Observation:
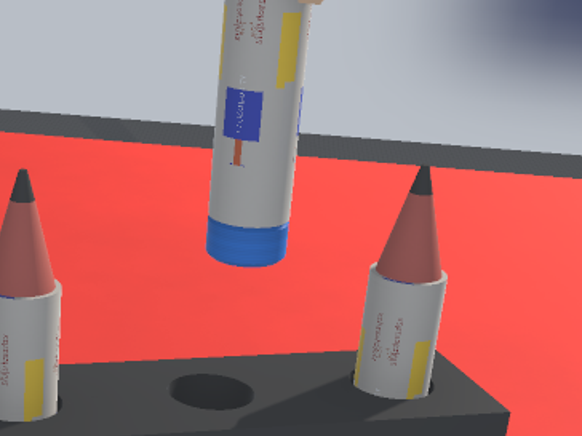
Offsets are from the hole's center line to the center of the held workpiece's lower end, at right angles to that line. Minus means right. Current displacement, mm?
-4.6 mm
